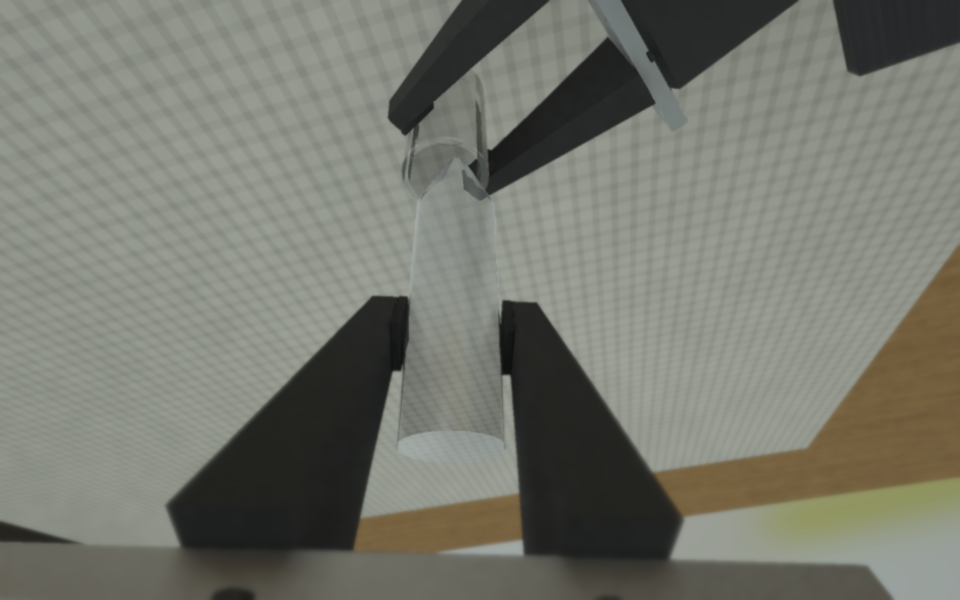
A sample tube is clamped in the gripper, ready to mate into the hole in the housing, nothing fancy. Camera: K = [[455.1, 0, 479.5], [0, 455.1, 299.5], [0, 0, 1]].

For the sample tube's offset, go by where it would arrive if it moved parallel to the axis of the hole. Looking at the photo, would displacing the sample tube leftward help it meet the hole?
Yes

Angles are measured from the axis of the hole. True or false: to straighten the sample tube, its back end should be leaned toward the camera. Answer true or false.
true

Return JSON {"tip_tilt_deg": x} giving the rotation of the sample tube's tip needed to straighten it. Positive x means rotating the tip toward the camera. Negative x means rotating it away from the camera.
{"tip_tilt_deg": -5}

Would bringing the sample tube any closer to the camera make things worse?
Yes

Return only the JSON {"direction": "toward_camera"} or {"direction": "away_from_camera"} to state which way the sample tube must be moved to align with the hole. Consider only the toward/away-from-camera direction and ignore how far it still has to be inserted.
{"direction": "away_from_camera"}
